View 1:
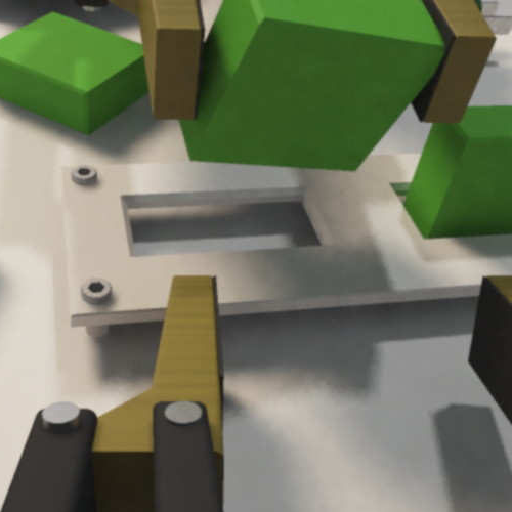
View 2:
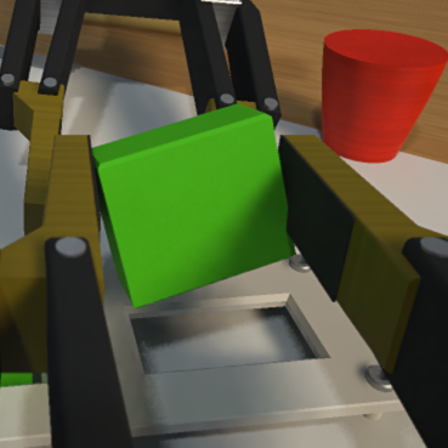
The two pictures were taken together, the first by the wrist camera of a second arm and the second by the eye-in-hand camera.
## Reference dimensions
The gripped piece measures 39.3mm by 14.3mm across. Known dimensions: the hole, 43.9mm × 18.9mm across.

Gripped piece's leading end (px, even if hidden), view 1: (266, 143)
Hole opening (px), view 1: (225, 219)
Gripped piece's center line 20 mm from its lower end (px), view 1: (309, 73)
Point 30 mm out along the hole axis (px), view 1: (241, 105)
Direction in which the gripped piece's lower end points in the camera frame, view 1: [-0.33, 0.54, 0.77]
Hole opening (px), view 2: (221, 330)
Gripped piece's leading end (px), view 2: (204, 269)
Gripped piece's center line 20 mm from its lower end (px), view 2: (187, 193)
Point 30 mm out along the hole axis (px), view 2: (236, 237)
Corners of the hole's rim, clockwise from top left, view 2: (128, 309), (287, 297), (322, 353), (144, 369)
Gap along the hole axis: 21 mm
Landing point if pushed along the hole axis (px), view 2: (195, 332)
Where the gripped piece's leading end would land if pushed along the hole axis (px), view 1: (252, 218)
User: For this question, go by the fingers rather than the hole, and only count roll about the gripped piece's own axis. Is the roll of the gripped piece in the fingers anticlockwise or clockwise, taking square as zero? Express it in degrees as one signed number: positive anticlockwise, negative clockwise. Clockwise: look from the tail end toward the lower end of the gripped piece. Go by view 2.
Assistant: 9
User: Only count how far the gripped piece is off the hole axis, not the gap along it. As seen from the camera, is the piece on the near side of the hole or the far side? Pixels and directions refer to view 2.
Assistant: near
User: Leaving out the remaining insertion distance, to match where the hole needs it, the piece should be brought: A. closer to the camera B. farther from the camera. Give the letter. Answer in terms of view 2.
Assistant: B
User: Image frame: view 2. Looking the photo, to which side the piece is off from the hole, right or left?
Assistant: Left
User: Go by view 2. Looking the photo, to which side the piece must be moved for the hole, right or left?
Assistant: Right
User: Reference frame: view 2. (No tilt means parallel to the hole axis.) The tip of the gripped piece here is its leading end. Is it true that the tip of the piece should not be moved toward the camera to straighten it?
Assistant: Yes
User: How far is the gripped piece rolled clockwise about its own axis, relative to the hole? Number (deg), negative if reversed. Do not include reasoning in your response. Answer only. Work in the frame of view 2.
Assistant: -5
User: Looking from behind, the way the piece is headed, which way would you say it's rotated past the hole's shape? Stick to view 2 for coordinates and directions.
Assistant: Counterclockwise.
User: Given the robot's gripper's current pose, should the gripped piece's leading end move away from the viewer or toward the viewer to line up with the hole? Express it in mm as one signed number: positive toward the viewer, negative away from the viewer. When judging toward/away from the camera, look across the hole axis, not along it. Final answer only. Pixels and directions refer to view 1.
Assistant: 2
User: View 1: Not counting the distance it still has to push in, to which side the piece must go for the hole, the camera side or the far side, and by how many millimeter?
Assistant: To the camera side, 2 mm.
